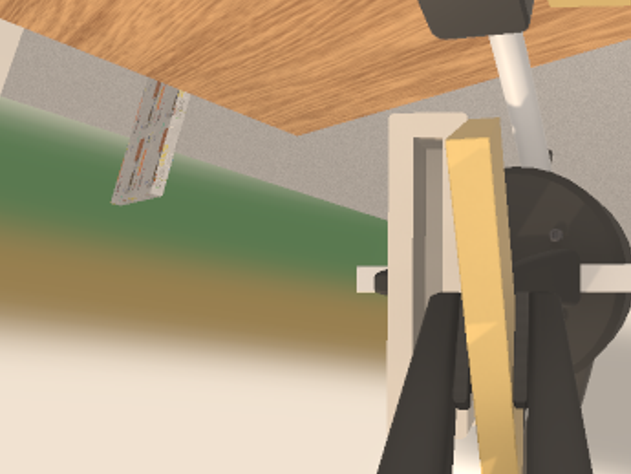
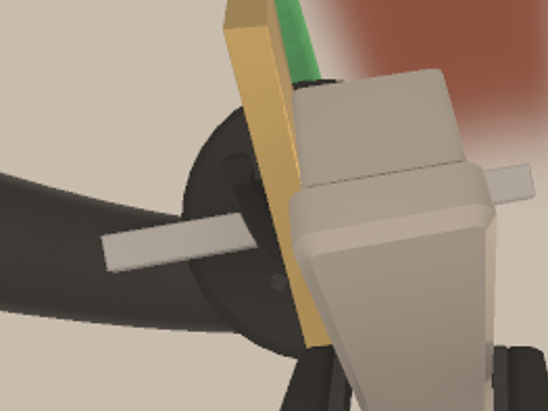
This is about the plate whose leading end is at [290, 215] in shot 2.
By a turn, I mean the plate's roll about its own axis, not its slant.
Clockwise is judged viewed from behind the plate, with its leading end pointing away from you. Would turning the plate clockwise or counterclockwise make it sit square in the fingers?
clockwise

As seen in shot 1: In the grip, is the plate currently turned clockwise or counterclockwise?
counterclockwise

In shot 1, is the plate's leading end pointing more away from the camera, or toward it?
away
